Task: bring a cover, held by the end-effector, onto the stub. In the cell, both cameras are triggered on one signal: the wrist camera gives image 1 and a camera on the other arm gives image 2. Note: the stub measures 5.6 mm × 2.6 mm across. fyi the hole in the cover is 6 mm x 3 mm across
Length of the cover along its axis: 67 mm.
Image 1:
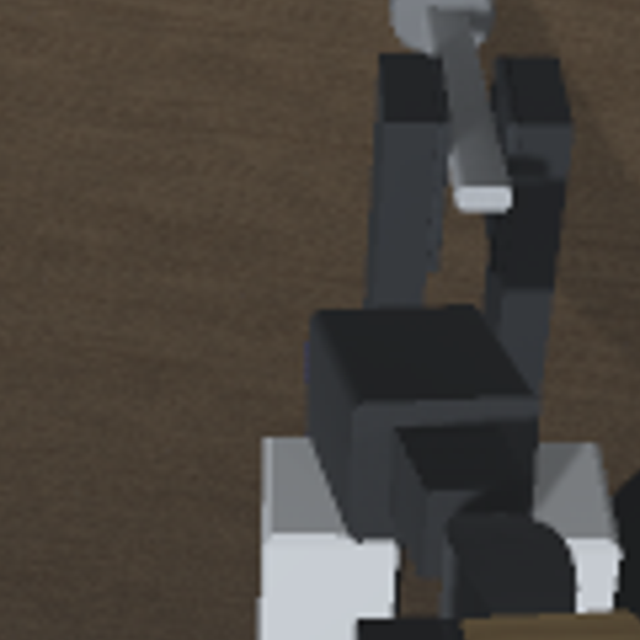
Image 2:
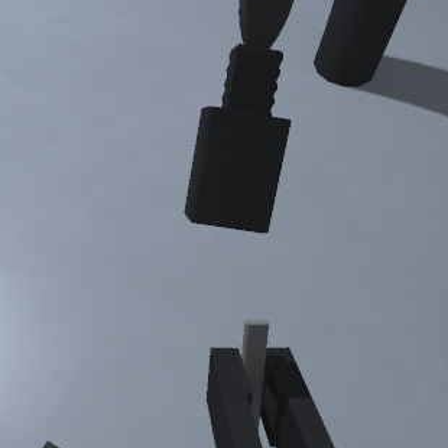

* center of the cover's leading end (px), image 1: [392, 370]
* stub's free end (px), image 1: [484, 198]
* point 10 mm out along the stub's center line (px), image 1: [493, 240]
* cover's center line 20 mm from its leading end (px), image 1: [440, 463]
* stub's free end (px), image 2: [256, 322]
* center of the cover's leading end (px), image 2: [224, 223]
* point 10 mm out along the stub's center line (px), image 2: [260, 280]
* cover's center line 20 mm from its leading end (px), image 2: [243, 121]
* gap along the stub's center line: 25 mm
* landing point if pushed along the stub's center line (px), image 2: [217, 334]
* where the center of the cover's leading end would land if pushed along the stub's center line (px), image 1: [379, 255]
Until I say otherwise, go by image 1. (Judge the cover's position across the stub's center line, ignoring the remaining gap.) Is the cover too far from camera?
Yes
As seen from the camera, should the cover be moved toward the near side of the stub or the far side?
near
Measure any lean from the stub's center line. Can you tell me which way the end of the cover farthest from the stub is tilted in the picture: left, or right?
Right
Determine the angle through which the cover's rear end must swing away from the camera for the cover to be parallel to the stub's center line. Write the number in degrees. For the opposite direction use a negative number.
4
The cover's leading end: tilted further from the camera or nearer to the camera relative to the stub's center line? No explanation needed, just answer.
further
